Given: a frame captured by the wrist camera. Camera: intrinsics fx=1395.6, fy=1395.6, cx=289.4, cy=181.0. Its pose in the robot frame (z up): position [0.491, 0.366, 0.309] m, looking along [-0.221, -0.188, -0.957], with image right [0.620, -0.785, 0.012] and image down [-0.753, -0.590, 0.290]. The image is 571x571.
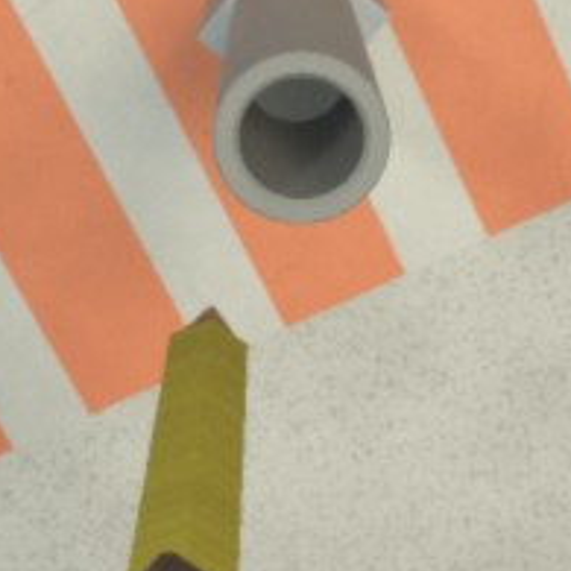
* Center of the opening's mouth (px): (301, 140)
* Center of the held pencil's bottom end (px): (211, 309)
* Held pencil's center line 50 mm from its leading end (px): (187, 527)
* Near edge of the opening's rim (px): (303, 78)
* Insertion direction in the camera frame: [-0.01, -0.29, 0.96]
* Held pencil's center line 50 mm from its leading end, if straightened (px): (187, 527)
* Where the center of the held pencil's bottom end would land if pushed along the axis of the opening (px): (219, 242)

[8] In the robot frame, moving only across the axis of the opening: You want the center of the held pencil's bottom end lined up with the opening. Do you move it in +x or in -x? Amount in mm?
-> +x, 18.4 mm

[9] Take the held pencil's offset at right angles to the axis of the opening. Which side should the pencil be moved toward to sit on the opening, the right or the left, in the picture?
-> right

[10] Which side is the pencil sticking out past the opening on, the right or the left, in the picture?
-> left

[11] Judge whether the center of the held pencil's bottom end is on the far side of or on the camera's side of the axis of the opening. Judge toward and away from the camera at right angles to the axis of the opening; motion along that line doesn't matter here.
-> Far side

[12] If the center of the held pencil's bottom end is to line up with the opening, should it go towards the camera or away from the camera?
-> Towards

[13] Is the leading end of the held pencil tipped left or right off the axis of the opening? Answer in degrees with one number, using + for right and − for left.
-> 0

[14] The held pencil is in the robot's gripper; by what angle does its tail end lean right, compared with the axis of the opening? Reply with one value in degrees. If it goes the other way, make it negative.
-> 0

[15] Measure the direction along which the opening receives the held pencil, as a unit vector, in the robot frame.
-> [0.00, 0.00, -1.00]

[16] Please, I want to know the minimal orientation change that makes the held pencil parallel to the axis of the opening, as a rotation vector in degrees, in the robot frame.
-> [0, 0, 0]

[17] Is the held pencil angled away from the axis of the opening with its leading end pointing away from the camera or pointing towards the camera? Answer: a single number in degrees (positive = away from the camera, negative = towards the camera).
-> 0
